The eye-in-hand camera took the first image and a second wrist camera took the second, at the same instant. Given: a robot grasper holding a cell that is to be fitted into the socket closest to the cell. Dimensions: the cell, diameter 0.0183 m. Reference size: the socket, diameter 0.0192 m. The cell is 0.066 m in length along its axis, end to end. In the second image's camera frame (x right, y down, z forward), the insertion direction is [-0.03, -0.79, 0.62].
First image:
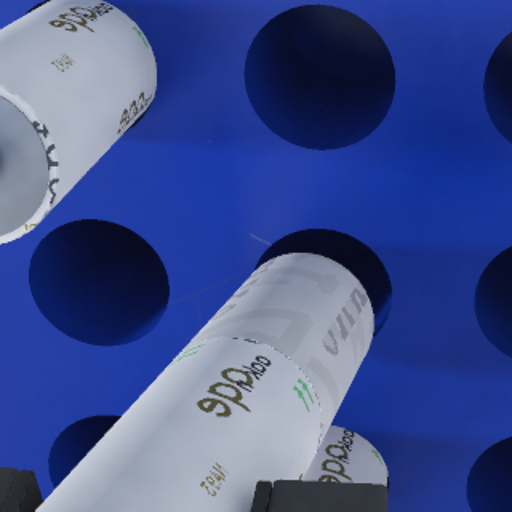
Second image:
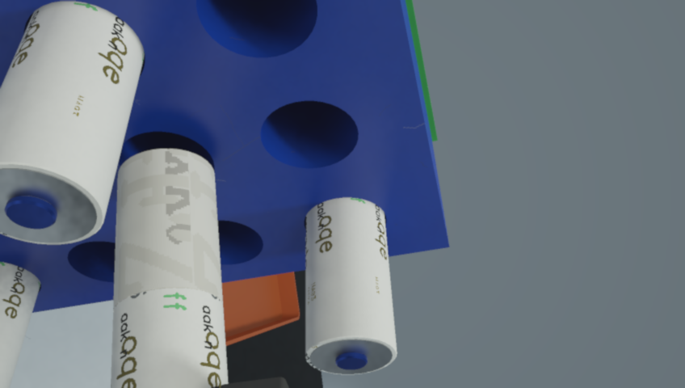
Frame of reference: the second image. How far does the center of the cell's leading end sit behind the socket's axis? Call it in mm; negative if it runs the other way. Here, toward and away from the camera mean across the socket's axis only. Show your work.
The second image: tip at [167, 175], socket at [166, 164]
The first image: tip at [306, 318], socket at [321, 293]
Let g be the gap along the axis, d the offset away from the second image's camera, and s the offset to the right in the second image
s ≈ 0.4 mm
In the second image it looks 2.2 mm out along the axis: 0.77 g + 0.64 d = 2.2
In the first image it looks 3.6 mm out along the axis: 0.48 g - 0.84 d - 0.25 s = 3.6
Solving: g = 4.4 mm, d = -1.9 mm
Answer: -1.9
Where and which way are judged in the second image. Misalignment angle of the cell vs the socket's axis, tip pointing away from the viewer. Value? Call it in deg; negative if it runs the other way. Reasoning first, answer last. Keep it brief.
If it were straight, the cell would be seen about 51° from end-on
It's seen about 55° from end-on
Its back end leans 55 - 51 = 4° away from the viewer, so its tip points toward the viewer
Answer: -4
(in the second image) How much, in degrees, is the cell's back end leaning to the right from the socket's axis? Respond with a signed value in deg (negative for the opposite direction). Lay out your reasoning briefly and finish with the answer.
Tip at [167, 175]
30 mm back along its center line: [169, 318]
If it were straight, that would be at [142, 312]
The difference has a component of 27.6 px to the right
At about 6.09 px/mm, that's 27.6 / 6.09 = 4.5 mm
Its back end leans asin(4.5 / 30) = 9° that way, so its tip points to the left
Answer: 9
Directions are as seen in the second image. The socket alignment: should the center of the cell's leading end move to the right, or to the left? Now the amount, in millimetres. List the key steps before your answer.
Tip at [167, 175], socket at [166, 164]
Gap along the axis ≈ 4.4 mm
Pushed straight in, it lands at [170, 158]
Its miss has a component of 2.3 px to the right
Scale that way ≈ 5.13 px/mm
Offset = 2.3 / 5.13 = 0.4 mm
Answer: left, 0.4 mm
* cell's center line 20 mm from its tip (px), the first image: [261, 383]
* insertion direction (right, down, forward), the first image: [0.03, -0.33, 0.94]
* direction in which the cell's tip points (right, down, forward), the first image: [0.12, -0.20, 0.97]
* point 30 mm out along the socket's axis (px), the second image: [143, 294]
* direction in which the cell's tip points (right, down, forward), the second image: [-0.16, -0.83, 0.53]
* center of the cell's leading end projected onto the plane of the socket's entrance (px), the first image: [311, 302]
